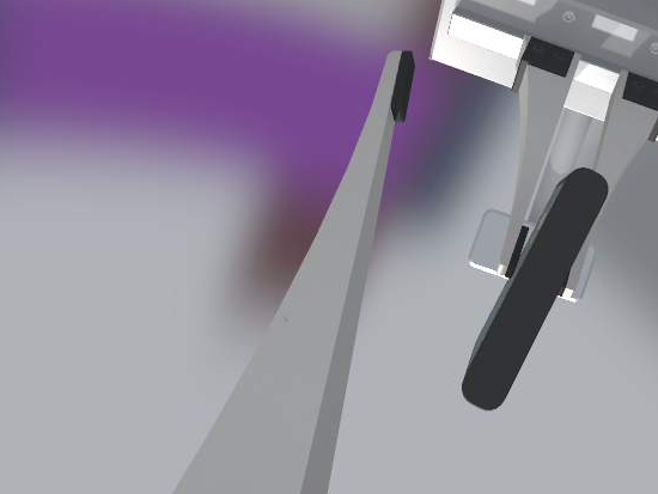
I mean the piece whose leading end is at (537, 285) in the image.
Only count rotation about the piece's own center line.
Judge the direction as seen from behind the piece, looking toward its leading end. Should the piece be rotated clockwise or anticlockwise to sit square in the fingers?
Clockwise

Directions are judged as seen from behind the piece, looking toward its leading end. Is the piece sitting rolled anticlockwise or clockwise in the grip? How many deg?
8° anticlockwise

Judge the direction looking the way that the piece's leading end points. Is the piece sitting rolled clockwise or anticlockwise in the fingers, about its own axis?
Anticlockwise

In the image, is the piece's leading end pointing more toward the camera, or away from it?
Toward
